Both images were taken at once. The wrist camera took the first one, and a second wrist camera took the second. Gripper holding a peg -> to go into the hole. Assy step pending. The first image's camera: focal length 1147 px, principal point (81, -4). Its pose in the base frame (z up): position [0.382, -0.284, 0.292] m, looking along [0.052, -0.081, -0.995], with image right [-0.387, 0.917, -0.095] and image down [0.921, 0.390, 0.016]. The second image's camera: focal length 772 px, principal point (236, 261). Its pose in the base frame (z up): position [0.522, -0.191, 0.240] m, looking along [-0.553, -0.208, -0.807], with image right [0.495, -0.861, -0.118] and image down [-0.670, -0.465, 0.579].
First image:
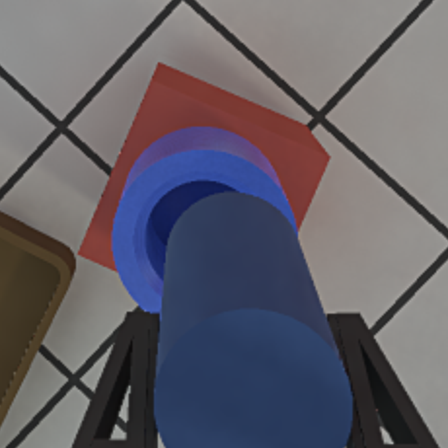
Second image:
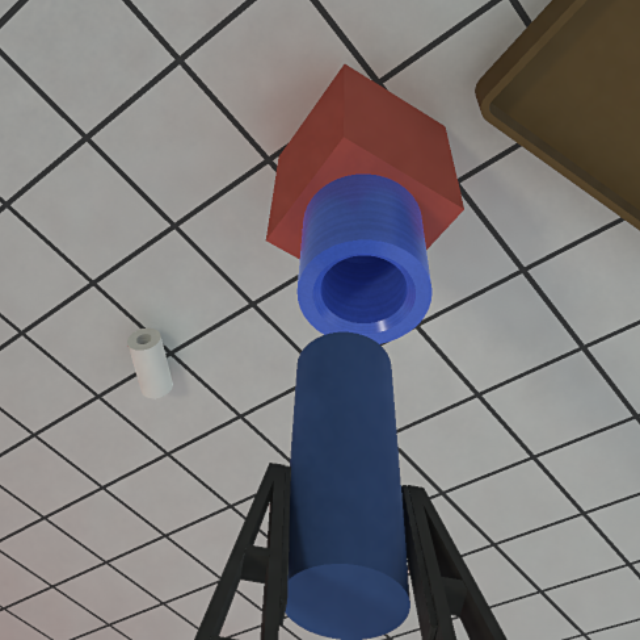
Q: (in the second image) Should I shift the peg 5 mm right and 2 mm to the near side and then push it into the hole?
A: Yes. It's already straight, so go ahead.
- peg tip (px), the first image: (233, 258)
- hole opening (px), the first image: (204, 242)
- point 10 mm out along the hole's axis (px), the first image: (204, 255)
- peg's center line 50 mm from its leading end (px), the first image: (248, 377)
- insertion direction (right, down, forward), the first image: [0.10, -0.02, 1.00]
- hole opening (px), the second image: (363, 295)
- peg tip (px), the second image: (343, 368)
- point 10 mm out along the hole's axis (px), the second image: (364, 320)
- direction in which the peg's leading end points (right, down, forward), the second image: [0.11, -0.55, 0.82]
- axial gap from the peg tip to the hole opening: 25 mm
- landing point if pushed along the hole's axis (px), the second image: (344, 301)
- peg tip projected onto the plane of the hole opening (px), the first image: (228, 225)
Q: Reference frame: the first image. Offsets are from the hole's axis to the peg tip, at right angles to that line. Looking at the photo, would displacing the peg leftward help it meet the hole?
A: Yes
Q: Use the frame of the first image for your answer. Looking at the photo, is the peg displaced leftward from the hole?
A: No
